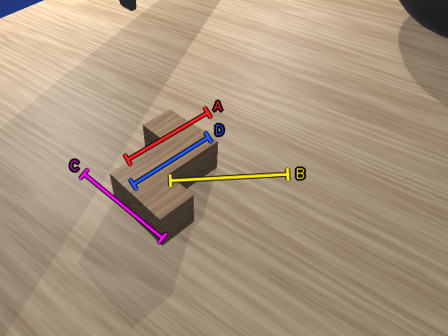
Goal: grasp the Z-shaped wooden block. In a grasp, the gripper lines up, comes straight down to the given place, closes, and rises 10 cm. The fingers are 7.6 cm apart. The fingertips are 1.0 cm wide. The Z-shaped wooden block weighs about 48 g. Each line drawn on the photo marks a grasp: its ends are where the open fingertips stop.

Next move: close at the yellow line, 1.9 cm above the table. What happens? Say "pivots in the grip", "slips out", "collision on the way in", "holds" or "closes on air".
collision on the way in
